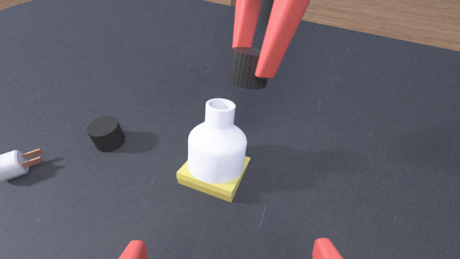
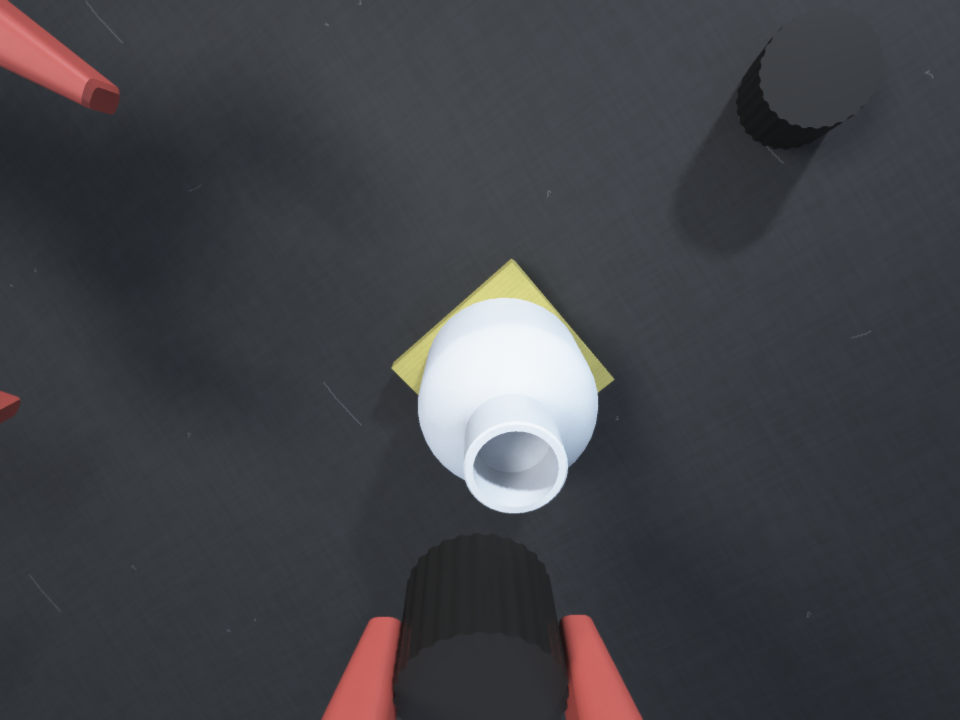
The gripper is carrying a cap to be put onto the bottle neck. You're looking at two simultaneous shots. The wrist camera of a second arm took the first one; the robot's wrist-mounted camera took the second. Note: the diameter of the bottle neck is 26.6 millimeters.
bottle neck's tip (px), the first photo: (220, 104)
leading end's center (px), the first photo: (246, 82)
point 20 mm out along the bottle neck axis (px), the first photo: (222, 82)
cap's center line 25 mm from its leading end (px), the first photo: (252, 52)
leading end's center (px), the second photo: (478, 591)
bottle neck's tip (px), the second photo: (515, 470)
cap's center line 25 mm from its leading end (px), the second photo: (481, 692)
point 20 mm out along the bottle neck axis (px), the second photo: (521, 516)
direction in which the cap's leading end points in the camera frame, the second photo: [-0.02, -0.38, 0.92]
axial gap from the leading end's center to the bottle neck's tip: 22 mm
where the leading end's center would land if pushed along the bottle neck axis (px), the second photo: (478, 531)
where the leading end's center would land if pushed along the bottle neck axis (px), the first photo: (243, 106)
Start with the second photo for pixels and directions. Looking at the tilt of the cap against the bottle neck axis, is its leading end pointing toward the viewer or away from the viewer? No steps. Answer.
toward
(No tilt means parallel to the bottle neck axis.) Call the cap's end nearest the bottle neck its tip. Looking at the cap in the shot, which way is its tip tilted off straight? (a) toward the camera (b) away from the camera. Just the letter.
a
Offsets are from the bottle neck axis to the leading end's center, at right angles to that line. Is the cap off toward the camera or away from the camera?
away from the camera
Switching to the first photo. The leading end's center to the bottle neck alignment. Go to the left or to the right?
left
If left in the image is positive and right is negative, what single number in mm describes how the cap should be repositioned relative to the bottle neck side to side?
+21 mm
